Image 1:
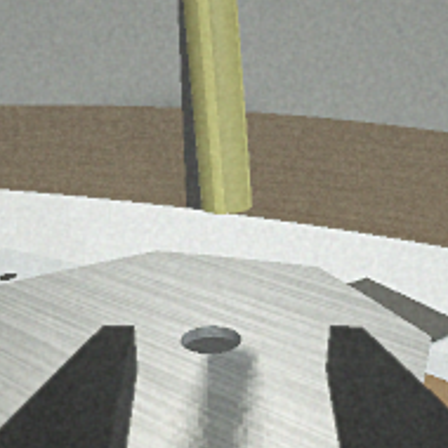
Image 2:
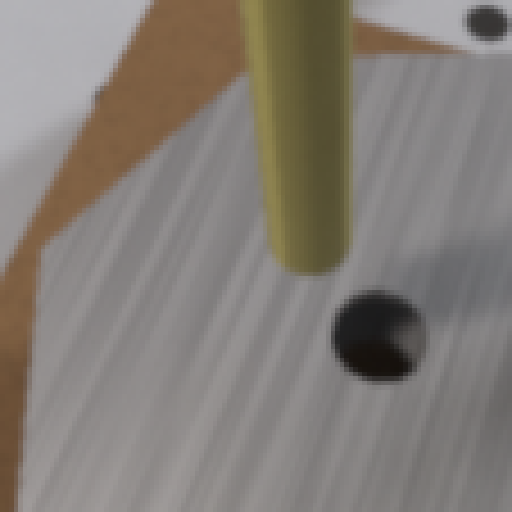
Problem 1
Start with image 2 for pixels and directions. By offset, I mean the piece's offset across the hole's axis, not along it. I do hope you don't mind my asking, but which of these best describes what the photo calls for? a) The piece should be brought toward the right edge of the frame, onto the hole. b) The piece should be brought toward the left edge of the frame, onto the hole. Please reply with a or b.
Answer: a
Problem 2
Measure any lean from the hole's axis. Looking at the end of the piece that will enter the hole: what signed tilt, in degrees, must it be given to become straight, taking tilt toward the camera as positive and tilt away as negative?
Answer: 3.6°
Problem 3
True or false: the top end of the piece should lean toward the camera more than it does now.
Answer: False
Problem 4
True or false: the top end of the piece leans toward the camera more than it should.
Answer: True
